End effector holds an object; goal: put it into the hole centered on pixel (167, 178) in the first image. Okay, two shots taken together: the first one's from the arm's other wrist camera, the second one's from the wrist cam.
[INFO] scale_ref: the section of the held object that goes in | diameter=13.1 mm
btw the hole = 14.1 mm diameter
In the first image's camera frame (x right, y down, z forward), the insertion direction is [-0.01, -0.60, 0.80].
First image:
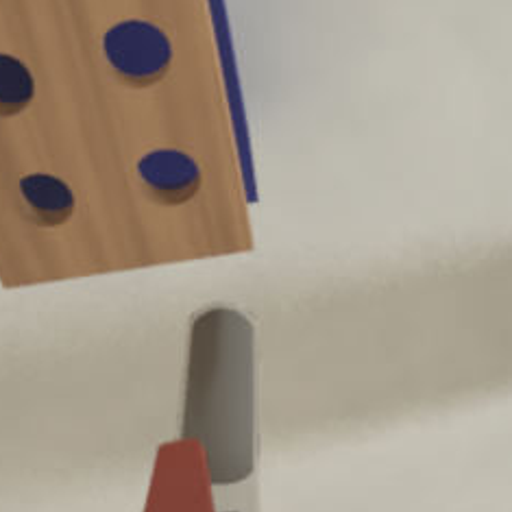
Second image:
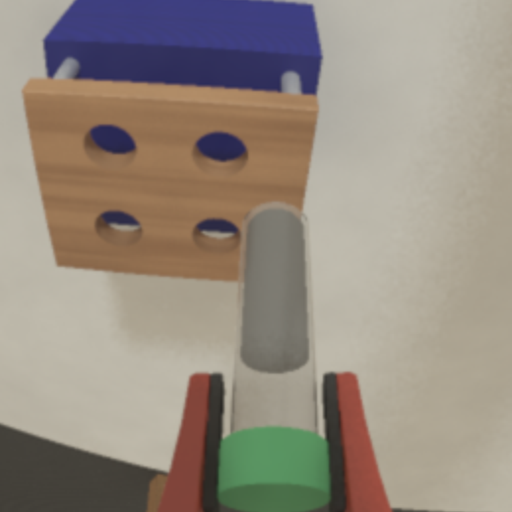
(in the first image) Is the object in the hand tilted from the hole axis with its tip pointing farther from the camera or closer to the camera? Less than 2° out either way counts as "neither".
neither
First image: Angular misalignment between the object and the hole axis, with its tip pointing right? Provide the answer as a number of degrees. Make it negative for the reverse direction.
+3
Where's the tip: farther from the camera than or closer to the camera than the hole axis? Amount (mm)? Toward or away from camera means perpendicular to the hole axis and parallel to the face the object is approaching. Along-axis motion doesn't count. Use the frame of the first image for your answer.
10.6 mm farther
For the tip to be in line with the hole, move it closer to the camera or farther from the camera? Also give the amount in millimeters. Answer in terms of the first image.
10.6 mm closer
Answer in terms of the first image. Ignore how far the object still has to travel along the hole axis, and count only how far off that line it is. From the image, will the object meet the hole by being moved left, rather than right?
Yes
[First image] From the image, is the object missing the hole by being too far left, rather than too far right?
No
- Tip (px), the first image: (222, 325)
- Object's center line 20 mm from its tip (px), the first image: (218, 413)
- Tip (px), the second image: (275, 223)
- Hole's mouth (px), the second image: (220, 155)
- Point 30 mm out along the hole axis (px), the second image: (210, 239)
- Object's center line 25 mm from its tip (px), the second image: (274, 331)
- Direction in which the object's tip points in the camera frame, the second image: [0.00, -0.64, 0.76]
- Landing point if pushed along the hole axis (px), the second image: (274, 129)
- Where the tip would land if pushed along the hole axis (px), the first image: (219, 220)
